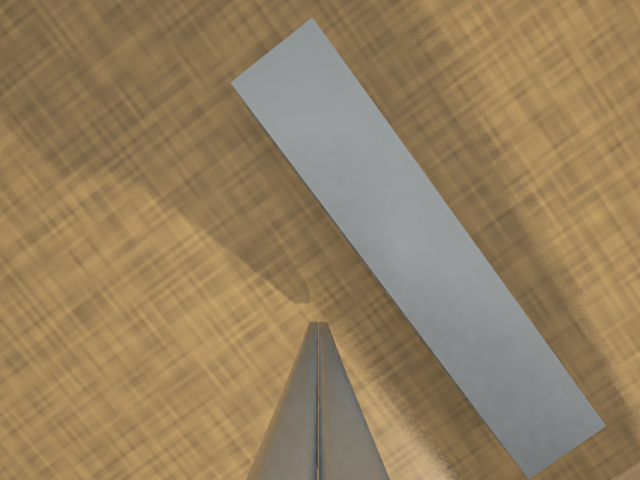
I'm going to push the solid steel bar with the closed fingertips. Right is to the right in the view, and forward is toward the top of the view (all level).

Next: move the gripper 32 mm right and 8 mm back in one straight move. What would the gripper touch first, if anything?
Nothing

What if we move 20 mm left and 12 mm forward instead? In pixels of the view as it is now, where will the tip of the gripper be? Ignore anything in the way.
(275, 301)

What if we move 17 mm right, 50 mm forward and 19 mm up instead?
(362, 219)

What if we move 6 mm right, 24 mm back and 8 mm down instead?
(331, 367)
